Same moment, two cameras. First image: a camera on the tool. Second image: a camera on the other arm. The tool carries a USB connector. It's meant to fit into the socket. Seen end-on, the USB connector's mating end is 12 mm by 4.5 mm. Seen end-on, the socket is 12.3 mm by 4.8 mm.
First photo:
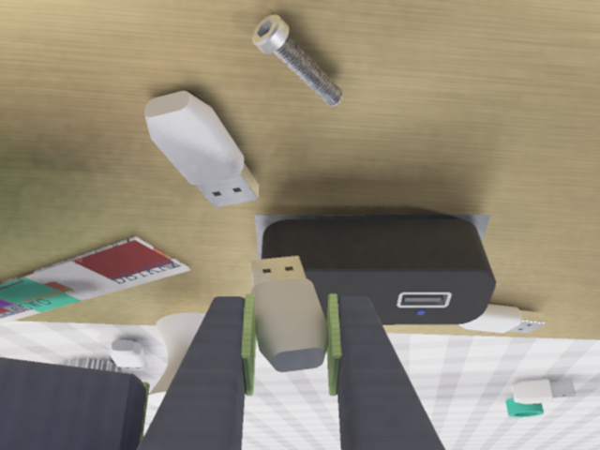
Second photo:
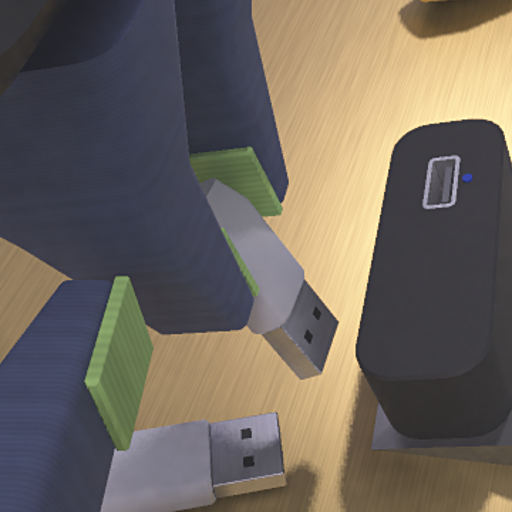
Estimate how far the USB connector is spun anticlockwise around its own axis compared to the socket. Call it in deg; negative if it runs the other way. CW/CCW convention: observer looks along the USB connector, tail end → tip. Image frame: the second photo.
0
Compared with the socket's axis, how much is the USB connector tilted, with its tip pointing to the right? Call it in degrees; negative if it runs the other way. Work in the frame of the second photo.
11
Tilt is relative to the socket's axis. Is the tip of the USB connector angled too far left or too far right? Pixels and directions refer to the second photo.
Too far right
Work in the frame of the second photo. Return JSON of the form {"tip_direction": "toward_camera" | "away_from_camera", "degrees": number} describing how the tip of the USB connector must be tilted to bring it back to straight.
{"tip_direction": "away_from_camera", "degrees": 15}
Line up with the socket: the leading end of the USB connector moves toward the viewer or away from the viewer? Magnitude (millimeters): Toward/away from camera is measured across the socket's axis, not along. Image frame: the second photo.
28.7 mm away
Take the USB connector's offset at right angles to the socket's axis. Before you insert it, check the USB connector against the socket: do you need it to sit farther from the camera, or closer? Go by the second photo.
Farther
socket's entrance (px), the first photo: (423, 299)
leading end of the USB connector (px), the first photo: (275, 265)
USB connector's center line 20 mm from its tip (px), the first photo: (287, 313)
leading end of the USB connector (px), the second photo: (320, 350)
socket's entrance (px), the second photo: (441, 181)
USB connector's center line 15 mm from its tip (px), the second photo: (269, 289)
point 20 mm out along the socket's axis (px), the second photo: (415, 105)
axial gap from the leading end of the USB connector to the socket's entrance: 2.6 mm
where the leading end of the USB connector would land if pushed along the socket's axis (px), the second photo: (325, 359)
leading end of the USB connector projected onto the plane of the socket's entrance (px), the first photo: (275, 258)
